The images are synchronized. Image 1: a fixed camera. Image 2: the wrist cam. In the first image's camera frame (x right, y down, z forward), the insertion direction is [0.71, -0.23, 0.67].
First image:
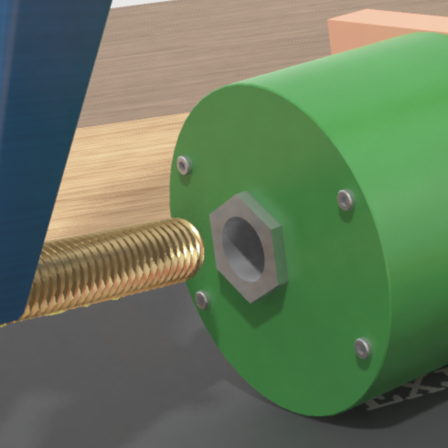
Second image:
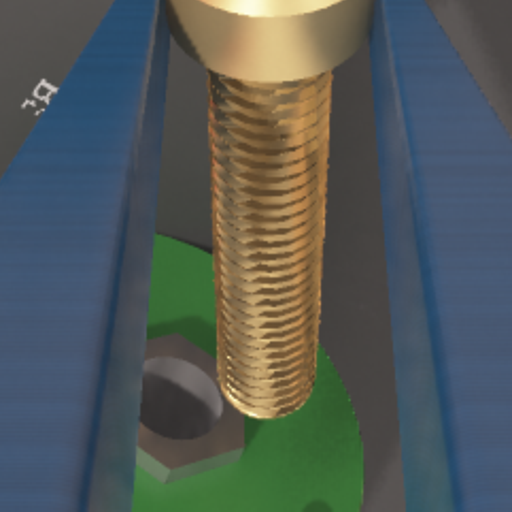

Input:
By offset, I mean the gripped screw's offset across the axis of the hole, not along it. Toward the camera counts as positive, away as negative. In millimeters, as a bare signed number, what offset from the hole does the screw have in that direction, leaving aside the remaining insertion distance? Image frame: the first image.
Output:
-14.9
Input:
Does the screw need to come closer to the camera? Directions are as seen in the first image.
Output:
Yes.
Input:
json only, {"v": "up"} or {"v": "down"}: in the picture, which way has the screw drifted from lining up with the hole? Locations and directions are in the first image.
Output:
{"v": "up"}
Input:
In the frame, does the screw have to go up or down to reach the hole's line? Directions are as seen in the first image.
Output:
It has to go down in the frame.
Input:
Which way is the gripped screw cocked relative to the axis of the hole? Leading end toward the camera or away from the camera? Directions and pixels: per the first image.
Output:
Away
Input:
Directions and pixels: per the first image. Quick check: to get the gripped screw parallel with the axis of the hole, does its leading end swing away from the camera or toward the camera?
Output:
Toward
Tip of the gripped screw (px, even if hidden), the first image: [179, 249]
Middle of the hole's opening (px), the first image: [243, 249]
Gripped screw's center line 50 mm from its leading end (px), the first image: [71, 272]
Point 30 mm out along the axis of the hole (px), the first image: [161, 278]
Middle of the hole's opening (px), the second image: [174, 397]
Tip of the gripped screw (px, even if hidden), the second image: [267, 375]
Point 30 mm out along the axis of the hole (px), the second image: [216, 289]
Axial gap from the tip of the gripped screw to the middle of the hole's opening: 11.7 mm
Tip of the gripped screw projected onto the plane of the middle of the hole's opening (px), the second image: [249, 415]
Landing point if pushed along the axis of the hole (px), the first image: [210, 238]
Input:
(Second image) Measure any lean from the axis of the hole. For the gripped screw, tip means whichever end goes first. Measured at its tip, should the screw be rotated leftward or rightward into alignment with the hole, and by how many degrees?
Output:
Leftward, 13°
